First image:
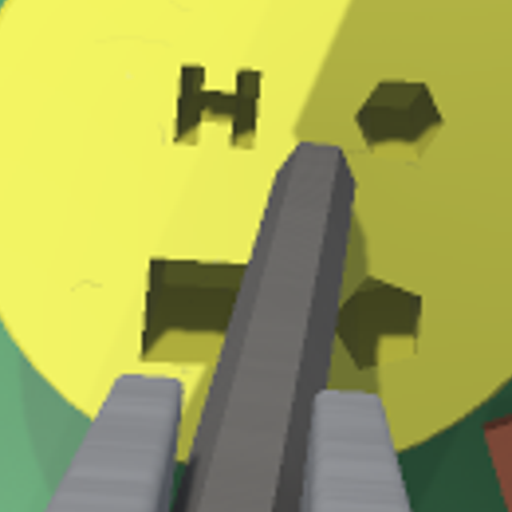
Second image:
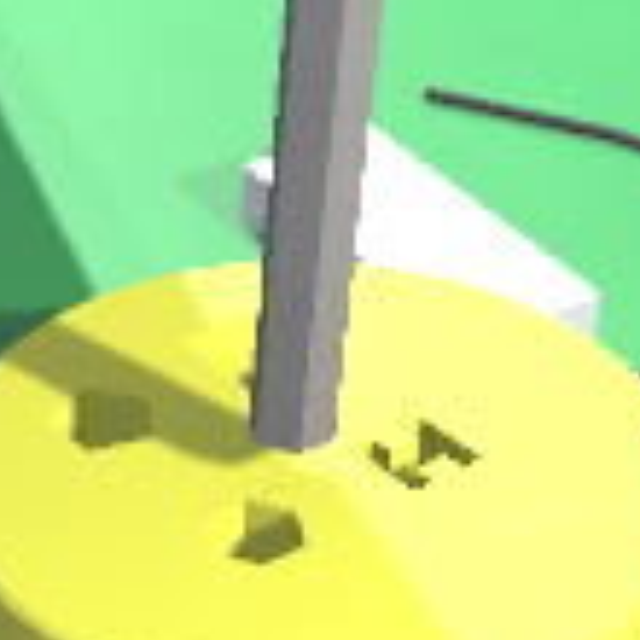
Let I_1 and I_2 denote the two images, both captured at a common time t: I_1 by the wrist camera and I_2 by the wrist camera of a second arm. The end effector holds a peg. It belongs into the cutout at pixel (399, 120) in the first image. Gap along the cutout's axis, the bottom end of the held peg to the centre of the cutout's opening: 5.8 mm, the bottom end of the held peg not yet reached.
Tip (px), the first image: (316, 177)
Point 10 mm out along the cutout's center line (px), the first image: (403, 144)
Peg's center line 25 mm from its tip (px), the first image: (297, 262)
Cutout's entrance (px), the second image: (254, 531)
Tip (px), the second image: (291, 430)
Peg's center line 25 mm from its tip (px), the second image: (310, 238)
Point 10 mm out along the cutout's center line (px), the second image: (258, 461)
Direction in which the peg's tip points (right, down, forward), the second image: [0.01, 0.78, 0.63]
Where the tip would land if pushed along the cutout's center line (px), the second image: (289, 470)
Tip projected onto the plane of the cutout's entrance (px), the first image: (316, 162)
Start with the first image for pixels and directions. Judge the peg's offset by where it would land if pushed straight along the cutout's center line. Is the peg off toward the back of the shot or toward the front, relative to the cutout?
Toward the back
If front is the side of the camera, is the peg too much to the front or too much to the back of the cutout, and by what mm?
Too much to the back, 5.0 mm.
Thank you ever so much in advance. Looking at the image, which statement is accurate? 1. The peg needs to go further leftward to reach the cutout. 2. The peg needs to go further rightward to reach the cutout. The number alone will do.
2
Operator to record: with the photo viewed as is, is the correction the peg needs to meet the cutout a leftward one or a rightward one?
Rightward
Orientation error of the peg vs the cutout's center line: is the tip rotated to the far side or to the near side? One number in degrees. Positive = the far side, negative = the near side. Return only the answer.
-1
